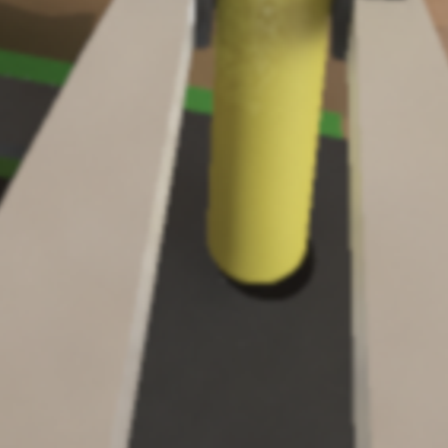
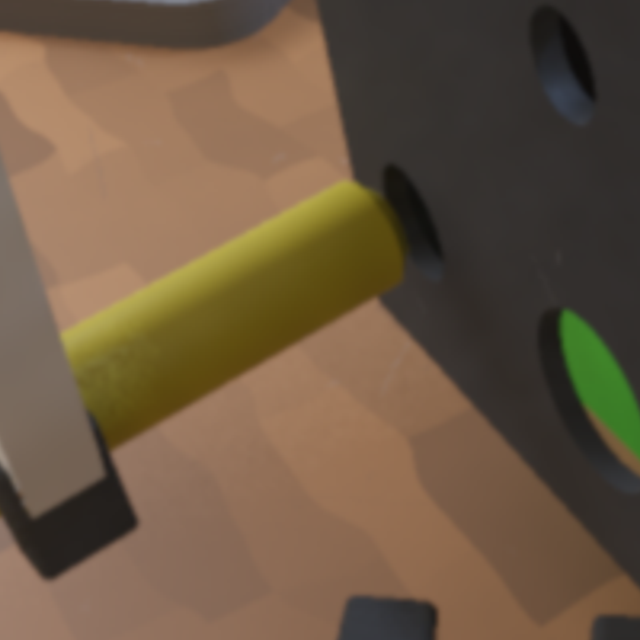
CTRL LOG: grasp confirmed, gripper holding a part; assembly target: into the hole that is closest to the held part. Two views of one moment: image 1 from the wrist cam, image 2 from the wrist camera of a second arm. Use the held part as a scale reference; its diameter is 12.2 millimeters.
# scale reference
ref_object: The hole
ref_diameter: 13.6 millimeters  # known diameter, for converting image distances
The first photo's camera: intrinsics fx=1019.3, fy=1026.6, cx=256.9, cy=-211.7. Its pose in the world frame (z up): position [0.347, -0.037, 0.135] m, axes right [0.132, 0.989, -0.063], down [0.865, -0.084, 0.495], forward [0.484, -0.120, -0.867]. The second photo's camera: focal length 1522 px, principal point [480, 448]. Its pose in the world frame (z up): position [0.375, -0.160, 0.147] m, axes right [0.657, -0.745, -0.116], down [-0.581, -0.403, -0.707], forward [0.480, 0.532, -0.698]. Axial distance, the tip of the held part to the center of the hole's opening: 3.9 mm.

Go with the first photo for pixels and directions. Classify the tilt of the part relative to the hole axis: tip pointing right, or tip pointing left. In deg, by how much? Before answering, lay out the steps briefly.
Tip at [255, 248]
30 mm back along its center line: [268, 71]
If it were straight, that would be at [305, 78]
The difference has a component of 37.6 px left
At about 9.02 px/mm, that's 37.6 / 9.02 = 4.2 mm
Its tail end leans asin(4.2 / 30) = 8° that way, so its tip points right
Answer: 8° right

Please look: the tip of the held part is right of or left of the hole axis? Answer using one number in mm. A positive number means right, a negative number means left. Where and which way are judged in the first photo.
-1.2

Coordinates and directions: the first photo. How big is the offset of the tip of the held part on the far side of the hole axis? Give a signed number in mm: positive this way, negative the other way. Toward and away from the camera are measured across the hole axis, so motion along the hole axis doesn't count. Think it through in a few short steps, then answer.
The first photo: tip at [255, 248], hole at [264, 252]
The second photo: tip at [384, 225], hole at [412, 222]
Let g be the gap along the axis, d the offset away from the first photo's camera, and s the offset to the right in the first photo
s ≈ -1.2 mm
In the first photo it looks 0.1 mm out along the axis: 0.6 g + 0.8 d + 0.01 s = 0.1
In the second photo it looks 2.8 mm out along the axis: 0.95 g + 0.23 d + 0.2 s = 2.8
Solving: g = 3.9 mm, d = -2.8 mm
Answer: -2.8
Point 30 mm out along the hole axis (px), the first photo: [313, 89]
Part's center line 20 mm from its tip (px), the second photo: [224, 315]
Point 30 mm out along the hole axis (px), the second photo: [157, 334]
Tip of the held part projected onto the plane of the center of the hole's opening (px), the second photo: [416, 211]
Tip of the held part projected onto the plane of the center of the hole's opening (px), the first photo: [250, 267]

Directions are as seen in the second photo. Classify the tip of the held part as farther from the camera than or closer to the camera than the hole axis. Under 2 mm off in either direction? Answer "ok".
Closer

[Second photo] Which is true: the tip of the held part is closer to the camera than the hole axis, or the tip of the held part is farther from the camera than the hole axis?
Closer
